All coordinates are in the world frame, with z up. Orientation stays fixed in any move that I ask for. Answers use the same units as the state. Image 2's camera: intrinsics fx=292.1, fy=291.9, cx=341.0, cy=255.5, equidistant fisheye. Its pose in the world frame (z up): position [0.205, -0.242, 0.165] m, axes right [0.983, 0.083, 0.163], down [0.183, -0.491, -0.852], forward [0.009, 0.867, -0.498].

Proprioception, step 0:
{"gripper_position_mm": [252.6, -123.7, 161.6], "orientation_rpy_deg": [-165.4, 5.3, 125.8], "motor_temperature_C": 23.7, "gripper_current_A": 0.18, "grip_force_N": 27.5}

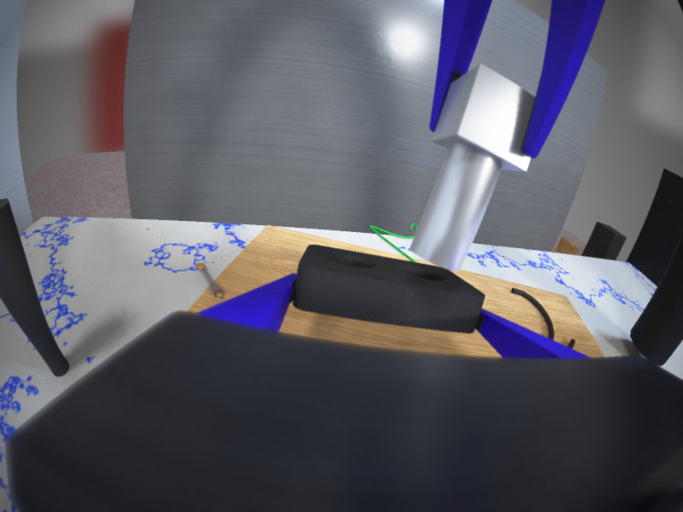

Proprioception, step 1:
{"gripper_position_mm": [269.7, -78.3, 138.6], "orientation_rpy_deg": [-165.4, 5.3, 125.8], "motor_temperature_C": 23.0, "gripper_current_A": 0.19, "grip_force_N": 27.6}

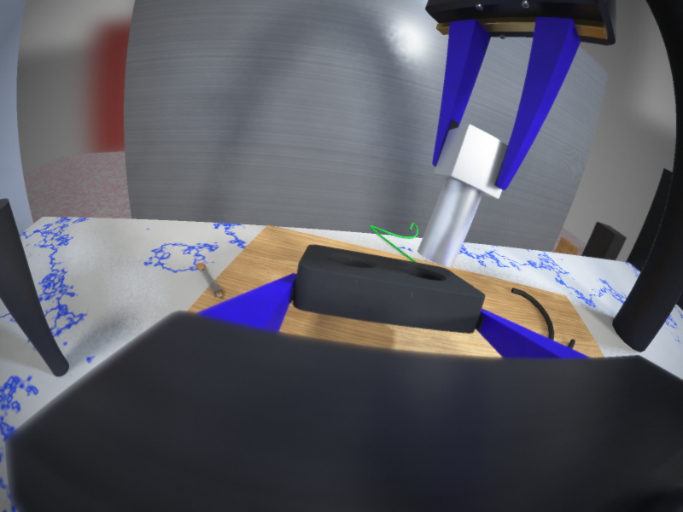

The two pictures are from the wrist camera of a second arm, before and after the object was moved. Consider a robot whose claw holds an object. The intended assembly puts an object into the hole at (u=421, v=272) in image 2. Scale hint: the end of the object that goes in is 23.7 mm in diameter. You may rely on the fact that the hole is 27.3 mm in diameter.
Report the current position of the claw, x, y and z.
[269.7, -78.3, 138.6]

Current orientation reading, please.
[-165.4, 5.3, 125.8]

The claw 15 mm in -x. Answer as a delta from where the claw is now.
[-15.0, 0.0, 0.0]

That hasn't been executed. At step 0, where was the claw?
[252.6, -123.7, 161.6]
